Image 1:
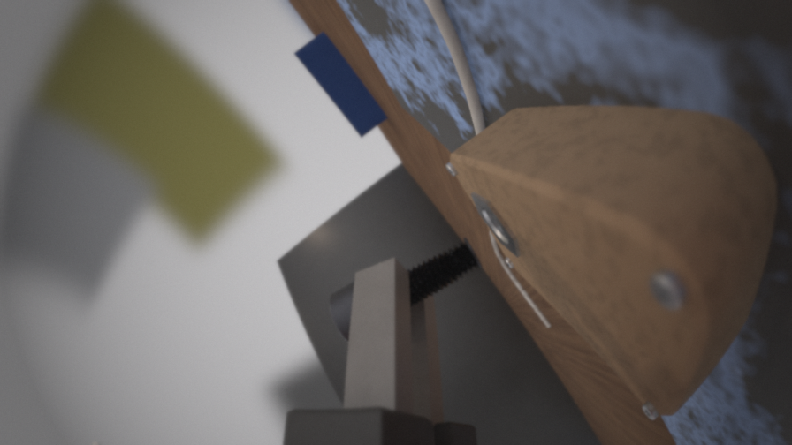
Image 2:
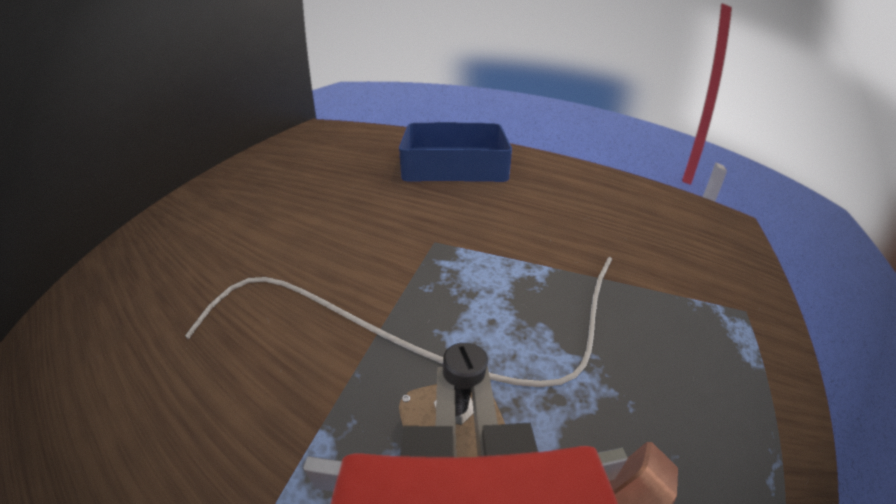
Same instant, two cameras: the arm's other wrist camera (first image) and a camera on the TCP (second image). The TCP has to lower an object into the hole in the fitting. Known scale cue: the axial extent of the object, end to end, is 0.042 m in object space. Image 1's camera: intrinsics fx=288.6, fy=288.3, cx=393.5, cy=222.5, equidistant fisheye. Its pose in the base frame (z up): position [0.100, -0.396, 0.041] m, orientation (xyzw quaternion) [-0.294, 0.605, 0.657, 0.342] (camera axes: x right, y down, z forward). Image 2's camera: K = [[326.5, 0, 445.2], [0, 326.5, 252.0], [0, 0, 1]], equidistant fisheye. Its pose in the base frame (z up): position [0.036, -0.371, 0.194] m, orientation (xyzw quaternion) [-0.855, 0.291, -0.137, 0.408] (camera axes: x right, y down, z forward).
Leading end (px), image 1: (474, 252)
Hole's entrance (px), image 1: (494, 225)
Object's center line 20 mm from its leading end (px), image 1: (410, 287)
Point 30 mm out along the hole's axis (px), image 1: (410, 287)
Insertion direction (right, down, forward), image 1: [0.80, -0.59, -0.10]
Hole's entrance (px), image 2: (454, 406)
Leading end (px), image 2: (458, 407)
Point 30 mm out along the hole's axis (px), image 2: (456, 380)
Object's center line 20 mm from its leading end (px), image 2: (461, 386)
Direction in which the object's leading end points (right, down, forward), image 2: [-0.04, 0.84, 0.54]
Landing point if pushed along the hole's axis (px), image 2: (458, 414)
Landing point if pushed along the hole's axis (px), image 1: (502, 230)
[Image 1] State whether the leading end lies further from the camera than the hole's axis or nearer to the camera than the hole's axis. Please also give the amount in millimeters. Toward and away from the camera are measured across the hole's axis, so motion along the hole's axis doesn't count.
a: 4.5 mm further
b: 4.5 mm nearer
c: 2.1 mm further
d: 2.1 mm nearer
b
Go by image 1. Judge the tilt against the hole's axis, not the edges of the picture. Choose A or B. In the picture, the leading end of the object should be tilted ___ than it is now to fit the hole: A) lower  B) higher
B
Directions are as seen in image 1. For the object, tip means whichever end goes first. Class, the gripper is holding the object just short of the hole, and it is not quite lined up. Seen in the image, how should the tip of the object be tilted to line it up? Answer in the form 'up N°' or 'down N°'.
up 6°
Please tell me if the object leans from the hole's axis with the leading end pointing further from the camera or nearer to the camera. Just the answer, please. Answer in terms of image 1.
Nearer
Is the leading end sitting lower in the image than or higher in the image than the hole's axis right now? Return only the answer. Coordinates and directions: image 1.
Lower
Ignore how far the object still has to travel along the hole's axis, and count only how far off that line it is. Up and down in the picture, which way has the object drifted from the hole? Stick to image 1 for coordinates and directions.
Down
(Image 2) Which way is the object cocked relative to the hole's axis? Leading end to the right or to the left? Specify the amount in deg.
2 degrees left
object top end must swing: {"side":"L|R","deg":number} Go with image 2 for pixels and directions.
{"side":"L","deg":2}
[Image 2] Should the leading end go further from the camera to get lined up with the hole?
Yes
